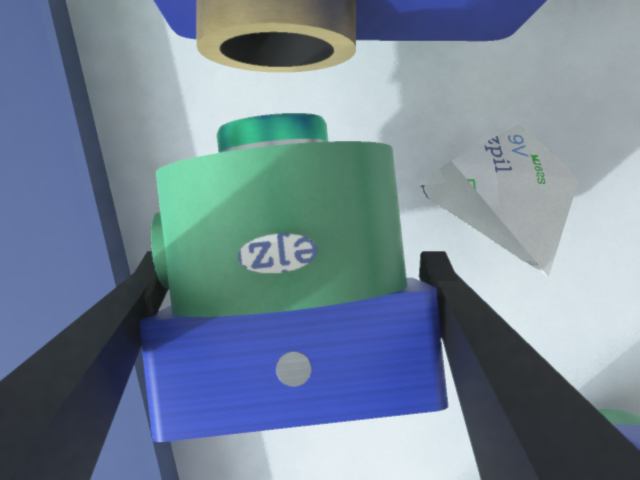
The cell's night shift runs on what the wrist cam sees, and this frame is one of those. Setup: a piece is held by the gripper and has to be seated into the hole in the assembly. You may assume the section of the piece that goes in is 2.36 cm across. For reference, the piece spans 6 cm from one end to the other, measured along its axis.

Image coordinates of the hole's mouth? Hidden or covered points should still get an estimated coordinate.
(277, 51)

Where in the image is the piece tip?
(271, 124)

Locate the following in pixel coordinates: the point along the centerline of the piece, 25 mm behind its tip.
(284, 240)

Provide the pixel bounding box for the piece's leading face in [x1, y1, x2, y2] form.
[218, 112, 322, 134]

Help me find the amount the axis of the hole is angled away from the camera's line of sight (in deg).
73

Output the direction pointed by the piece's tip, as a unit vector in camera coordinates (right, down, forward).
[-0.11, -0.99, -0.02]

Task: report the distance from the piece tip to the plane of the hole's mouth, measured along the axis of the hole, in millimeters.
15.3

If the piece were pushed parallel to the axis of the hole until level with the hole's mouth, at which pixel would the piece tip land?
(271, 53)

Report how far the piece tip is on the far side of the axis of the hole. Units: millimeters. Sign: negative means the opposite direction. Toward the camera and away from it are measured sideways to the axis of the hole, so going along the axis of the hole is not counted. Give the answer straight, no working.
1.5

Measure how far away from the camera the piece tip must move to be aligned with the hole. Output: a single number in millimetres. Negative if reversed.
-1.5

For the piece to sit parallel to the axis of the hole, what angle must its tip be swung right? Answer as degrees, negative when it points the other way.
6

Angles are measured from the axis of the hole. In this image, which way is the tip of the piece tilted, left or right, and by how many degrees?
Left, 6 degrees
